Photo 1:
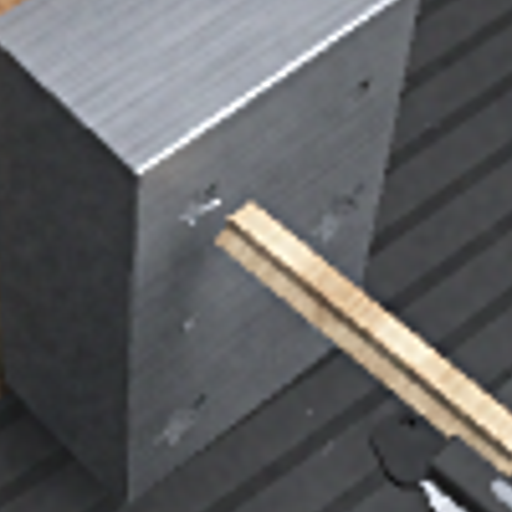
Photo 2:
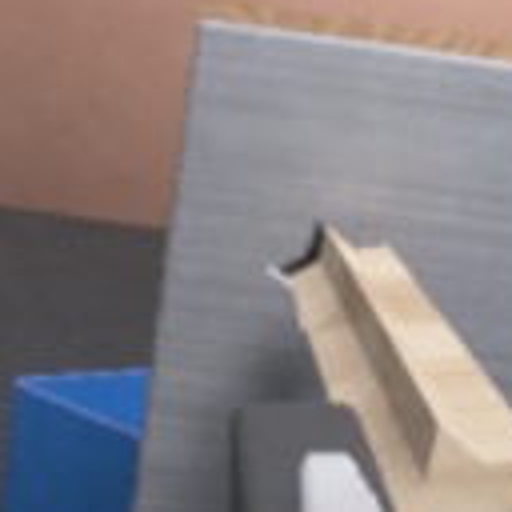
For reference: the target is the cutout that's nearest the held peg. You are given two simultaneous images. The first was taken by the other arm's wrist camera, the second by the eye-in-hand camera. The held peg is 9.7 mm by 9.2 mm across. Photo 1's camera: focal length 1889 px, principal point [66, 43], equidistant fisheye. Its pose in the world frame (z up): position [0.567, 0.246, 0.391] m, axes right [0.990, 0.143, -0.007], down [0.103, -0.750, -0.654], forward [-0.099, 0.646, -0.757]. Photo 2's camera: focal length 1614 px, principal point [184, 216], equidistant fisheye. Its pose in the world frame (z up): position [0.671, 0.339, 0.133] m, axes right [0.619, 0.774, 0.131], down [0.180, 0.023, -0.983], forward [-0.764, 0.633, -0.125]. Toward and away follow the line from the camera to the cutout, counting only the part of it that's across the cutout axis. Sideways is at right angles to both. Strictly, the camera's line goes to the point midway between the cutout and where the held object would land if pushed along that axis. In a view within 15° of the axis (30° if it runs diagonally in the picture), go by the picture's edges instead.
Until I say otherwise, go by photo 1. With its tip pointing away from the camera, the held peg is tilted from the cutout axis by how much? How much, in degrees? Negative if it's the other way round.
-3

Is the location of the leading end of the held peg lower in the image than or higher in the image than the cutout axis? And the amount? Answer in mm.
higher, 1.6 mm

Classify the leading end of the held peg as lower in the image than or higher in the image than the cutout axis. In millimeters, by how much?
higher, 1.6 mm

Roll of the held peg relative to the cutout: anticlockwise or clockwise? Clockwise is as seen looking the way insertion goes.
anticlockwise

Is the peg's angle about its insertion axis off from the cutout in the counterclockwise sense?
Yes.
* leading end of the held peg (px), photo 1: [234, 223]
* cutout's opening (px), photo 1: [200, 204]
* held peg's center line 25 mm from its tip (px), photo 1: [336, 307]
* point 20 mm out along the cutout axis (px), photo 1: [275, 272]
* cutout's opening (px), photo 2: [327, 276]
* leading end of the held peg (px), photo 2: [343, 278]
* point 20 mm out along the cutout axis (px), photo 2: [333, 312]
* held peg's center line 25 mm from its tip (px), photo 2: [373, 336]
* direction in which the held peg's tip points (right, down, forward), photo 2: [0.00, -0.14, 0.99]
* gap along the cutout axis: 7.9 mm
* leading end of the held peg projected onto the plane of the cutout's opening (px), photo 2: [340, 265]
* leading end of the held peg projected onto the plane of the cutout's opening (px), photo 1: [205, 196]

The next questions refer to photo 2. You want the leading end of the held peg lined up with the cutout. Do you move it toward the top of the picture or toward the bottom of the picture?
down

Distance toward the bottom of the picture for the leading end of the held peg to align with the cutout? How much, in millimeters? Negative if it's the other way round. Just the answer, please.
1.1

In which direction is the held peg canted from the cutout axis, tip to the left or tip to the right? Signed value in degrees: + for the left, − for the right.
4
